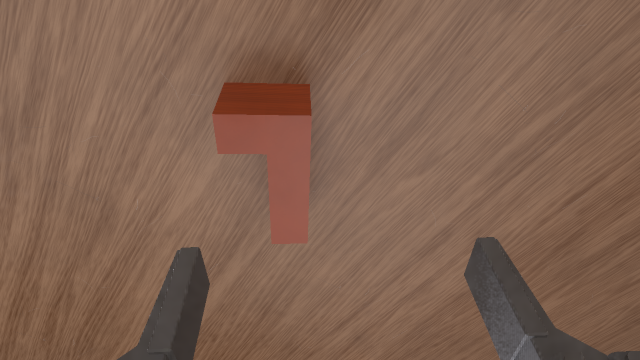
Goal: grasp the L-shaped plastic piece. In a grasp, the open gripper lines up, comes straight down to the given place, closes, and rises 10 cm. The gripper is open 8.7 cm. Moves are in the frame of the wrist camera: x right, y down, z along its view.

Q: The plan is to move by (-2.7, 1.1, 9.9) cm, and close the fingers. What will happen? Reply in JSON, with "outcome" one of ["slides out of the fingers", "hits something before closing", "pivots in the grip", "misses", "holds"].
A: {"outcome": "misses"}

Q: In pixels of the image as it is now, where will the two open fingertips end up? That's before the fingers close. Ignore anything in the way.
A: (210, 246) and (358, 241)

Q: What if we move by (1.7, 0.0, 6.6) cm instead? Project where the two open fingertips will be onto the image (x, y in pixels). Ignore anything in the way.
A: (278, 236) and (451, 230)

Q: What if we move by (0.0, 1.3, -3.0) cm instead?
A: (169, 346) and (515, 331)

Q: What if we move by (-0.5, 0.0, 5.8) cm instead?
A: (230, 238) and (411, 232)

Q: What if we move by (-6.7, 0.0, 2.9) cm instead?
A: (61, 249) and (277, 242)

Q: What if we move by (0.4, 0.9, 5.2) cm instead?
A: (248, 259) and (434, 252)

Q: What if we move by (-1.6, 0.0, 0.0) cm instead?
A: (155, 266) and (420, 256)

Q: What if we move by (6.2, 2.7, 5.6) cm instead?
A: (372, 297) and (551, 290)

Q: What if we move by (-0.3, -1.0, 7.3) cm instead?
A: (242, 214) and (409, 209)
